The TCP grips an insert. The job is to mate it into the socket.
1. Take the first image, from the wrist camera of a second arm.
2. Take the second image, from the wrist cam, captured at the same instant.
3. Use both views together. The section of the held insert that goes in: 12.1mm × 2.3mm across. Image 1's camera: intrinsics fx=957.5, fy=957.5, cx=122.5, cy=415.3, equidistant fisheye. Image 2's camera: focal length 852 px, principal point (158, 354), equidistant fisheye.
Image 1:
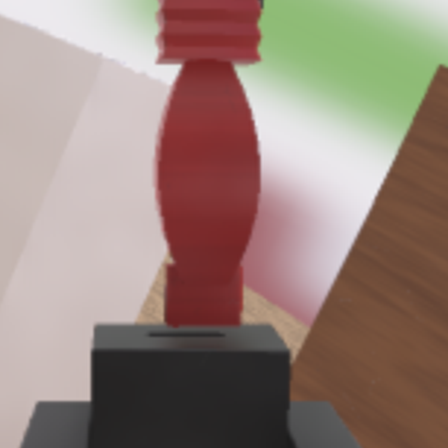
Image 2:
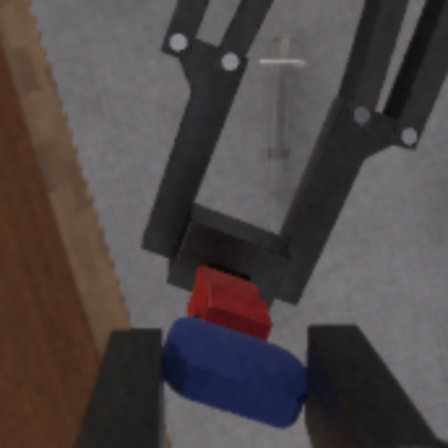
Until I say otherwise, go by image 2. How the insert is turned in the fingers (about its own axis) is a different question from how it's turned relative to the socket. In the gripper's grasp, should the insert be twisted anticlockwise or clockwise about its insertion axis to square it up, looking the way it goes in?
Anticlockwise
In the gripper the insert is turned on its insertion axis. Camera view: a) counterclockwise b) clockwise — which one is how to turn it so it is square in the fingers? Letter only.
a
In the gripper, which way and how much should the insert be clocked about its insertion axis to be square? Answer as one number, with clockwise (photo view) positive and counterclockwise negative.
-20°
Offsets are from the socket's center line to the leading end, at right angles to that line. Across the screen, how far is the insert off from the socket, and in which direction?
3.2 mm to the left
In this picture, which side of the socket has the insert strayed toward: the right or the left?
It has strayed toward the left.
